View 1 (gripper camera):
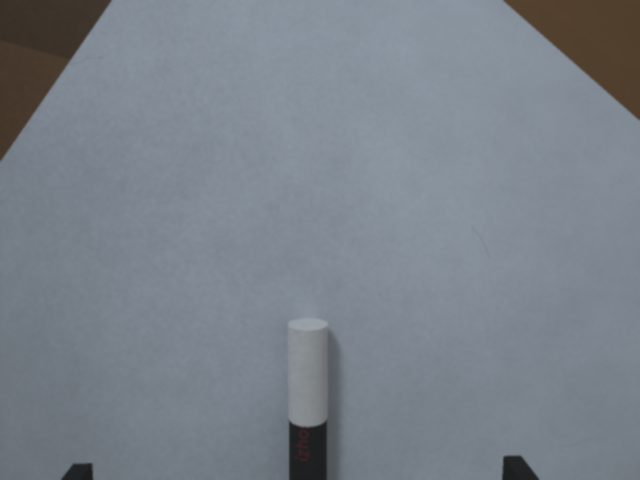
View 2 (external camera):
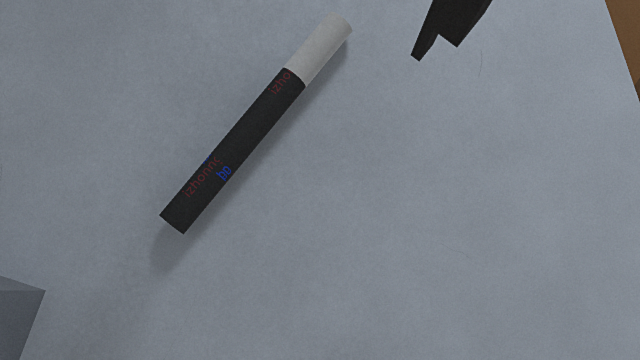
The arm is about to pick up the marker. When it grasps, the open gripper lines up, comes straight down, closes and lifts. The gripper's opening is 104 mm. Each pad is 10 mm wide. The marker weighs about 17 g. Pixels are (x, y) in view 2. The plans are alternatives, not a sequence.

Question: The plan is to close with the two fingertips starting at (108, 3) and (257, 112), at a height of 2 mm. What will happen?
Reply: A finger hits the marker on the way in.

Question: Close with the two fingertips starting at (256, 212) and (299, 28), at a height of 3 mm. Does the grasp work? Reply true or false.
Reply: true

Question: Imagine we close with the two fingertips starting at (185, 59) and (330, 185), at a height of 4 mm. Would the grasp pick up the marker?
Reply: Yes
